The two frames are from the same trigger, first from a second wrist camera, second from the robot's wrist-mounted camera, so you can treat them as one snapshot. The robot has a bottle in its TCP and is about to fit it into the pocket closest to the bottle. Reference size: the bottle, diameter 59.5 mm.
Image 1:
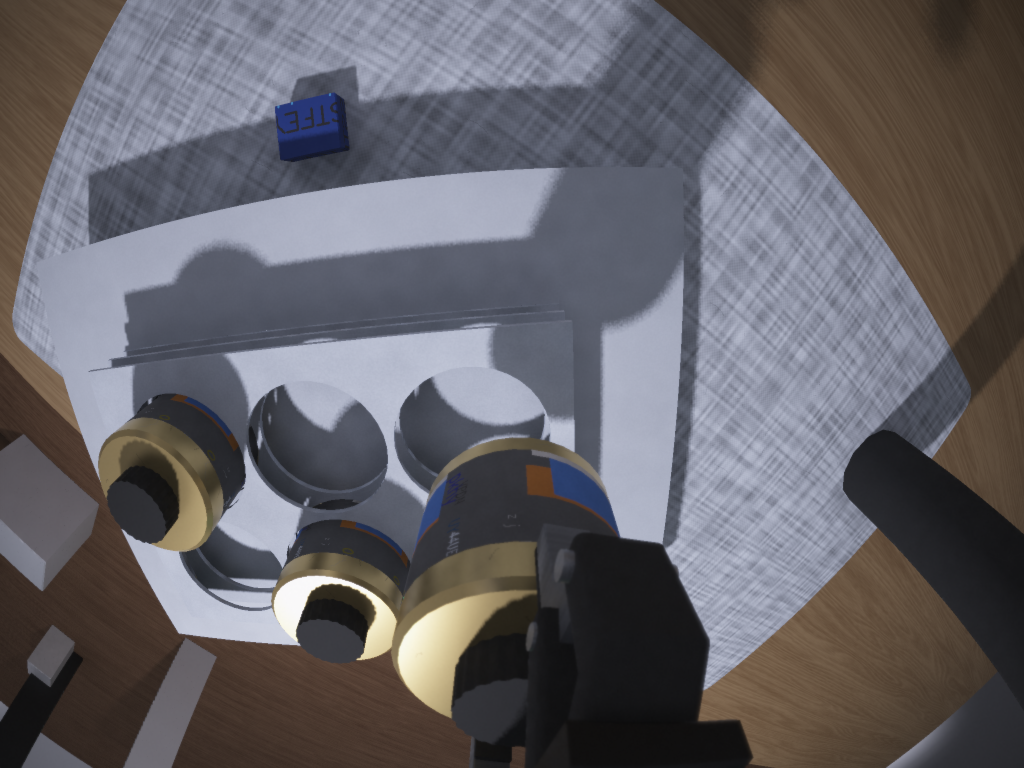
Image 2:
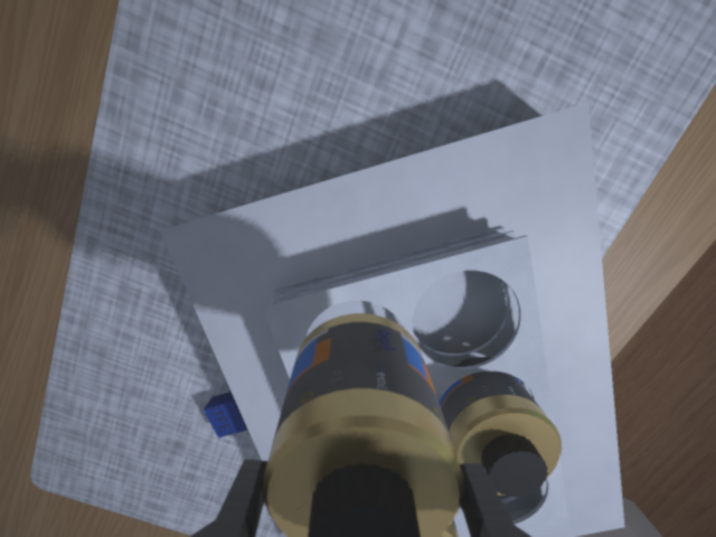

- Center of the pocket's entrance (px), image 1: (472, 441)
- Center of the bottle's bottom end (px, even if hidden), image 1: (517, 515)
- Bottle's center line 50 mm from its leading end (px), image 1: (520, 631)
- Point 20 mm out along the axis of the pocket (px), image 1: (472, 466)
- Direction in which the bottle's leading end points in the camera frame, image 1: [0.01, -0.35, 0.94]
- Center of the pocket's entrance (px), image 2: (357, 349)
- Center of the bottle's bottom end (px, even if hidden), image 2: (359, 368)
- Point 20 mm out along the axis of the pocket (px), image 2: (357, 367)
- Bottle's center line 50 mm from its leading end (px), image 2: (361, 461)
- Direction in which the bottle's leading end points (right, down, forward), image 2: [0.01, -0.35, 0.94]
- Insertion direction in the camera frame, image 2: [0.01, -0.28, 0.96]
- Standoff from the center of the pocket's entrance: 45.3 mm
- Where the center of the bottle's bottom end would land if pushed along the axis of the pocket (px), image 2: (358, 326)
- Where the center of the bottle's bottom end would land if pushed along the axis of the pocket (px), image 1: (508, 448)

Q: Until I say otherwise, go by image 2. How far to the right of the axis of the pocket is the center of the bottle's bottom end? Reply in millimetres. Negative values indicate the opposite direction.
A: 1.0

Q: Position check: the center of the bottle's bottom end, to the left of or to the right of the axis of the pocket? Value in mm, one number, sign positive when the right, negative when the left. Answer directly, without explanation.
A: 1.0

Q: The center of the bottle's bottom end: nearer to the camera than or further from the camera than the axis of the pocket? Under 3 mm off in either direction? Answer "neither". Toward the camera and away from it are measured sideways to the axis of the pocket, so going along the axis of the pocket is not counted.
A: Nearer

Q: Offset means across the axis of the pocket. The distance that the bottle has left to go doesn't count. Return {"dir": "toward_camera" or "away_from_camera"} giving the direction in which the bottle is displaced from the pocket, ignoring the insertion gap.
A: {"dir": "toward_camera"}

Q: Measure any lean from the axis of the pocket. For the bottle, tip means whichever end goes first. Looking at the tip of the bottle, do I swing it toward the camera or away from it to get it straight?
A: Away

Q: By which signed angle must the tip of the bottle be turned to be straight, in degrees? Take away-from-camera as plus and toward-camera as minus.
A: +4°
